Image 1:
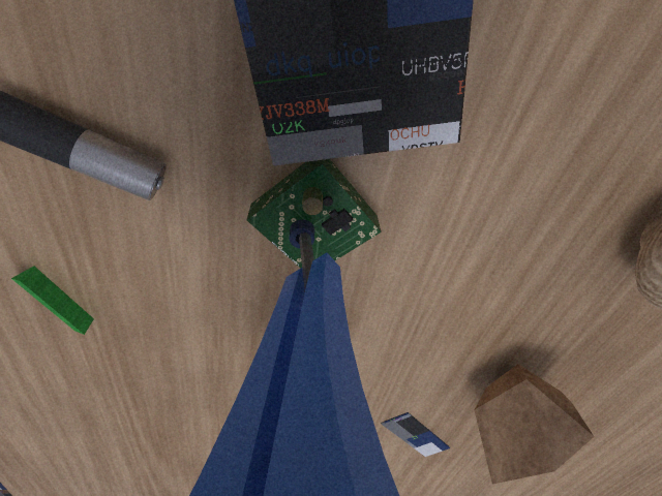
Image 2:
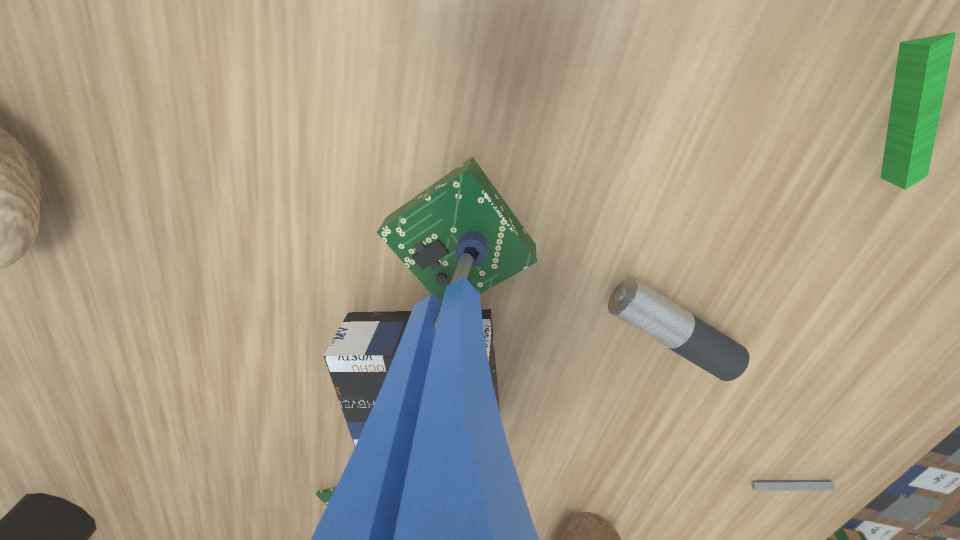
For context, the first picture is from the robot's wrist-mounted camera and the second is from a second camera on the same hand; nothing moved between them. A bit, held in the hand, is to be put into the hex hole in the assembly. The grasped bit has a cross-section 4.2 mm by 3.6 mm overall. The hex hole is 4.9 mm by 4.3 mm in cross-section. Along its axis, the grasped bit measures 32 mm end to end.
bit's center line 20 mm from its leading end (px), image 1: (309, 269)
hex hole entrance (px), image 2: (470, 253)
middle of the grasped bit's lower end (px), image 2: (466, 258)
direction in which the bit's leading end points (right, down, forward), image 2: [0.18, -0.57, 0.80]
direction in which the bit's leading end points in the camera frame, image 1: [-0.14, -0.54, 0.83]
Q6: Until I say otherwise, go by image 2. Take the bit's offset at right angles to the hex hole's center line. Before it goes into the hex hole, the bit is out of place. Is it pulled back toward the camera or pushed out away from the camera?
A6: Pushed out
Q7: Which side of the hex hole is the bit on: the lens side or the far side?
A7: the far side
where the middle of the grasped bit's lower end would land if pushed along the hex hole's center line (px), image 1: (304, 236)
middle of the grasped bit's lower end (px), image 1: (304, 236)
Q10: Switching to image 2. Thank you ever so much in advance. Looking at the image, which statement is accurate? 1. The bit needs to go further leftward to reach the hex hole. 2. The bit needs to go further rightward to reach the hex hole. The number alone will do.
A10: 2
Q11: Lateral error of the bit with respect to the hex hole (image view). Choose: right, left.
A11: Left
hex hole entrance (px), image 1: (301, 239)
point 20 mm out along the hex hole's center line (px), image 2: (463, 290)
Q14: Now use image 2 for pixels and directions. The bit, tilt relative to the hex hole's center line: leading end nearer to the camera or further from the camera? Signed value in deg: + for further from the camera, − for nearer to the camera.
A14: -5
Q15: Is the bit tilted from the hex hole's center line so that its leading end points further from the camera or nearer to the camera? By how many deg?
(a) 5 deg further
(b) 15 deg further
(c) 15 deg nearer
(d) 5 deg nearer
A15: d
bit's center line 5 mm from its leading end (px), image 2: (463, 267)
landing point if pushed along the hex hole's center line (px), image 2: (467, 257)
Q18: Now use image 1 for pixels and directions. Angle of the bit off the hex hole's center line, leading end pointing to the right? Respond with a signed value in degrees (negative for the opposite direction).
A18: -5
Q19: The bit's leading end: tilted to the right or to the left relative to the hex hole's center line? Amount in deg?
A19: left, 5 deg
